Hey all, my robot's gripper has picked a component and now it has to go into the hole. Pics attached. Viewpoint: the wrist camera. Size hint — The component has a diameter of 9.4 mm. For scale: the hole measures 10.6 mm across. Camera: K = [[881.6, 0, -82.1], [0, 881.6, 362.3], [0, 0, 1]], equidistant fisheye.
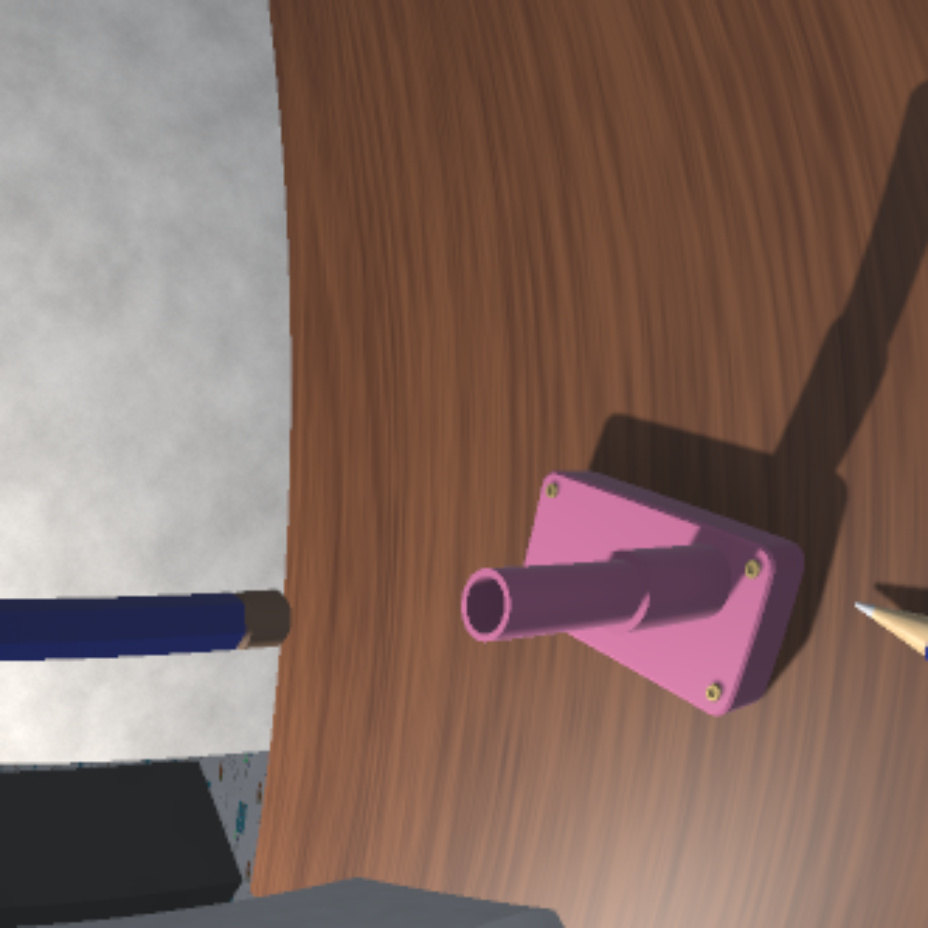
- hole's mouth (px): [485, 605]
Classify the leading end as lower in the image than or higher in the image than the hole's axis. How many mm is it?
0 mm
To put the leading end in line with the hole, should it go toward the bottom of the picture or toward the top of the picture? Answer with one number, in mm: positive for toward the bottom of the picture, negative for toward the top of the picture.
0
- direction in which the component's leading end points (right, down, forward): [0.99, 0.04, 0.10]
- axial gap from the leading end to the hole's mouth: 42 mm
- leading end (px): [280, 617]
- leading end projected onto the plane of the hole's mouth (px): [467, 607]
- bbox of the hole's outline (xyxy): [466, 576, 504, 634]
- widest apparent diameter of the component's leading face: 45 px
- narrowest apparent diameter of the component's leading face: 22 px
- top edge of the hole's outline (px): [484, 576]
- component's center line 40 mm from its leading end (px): [44, 629]
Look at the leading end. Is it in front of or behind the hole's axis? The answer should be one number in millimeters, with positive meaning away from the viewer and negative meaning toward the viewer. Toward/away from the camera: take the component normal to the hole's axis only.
+5
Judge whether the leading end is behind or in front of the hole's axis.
behind
